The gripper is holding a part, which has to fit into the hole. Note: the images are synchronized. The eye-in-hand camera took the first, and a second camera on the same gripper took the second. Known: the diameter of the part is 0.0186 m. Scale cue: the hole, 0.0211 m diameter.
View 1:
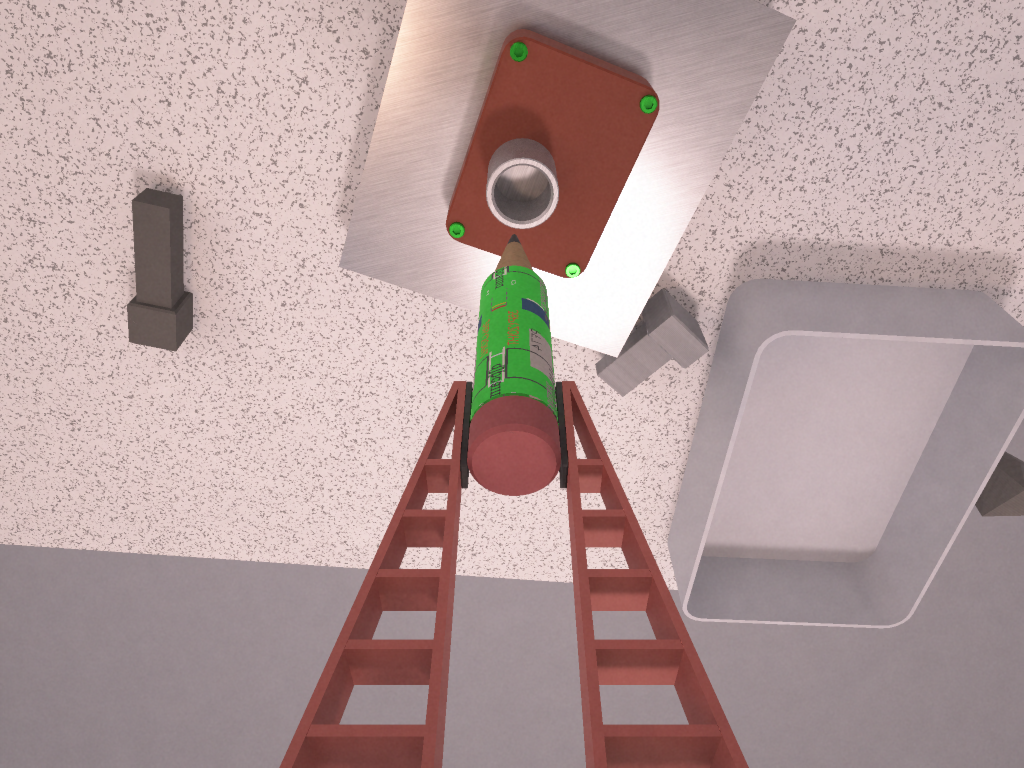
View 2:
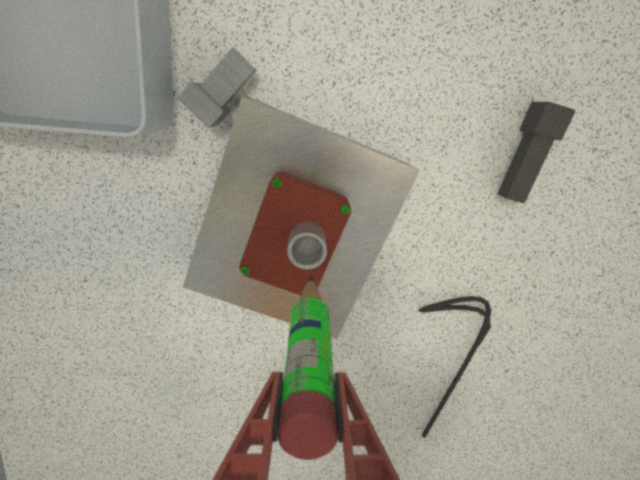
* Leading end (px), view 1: [514, 236]
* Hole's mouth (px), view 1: [522, 194]
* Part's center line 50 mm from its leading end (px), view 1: [514, 310]
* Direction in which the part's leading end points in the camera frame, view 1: [0.00, -0.57, 0.82]
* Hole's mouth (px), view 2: [307, 251]
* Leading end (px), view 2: [311, 277]
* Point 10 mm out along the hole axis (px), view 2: [306, 257]
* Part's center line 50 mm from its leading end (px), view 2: [310, 324]
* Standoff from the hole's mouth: 39 mm
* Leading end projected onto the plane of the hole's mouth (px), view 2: [311, 251]
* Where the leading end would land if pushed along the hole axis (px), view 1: [514, 194]

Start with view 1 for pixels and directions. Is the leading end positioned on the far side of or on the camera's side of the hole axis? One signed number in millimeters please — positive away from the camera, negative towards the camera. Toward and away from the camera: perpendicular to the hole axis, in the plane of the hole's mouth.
0

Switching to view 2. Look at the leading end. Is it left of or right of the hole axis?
Right

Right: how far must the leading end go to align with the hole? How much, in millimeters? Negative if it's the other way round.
-3
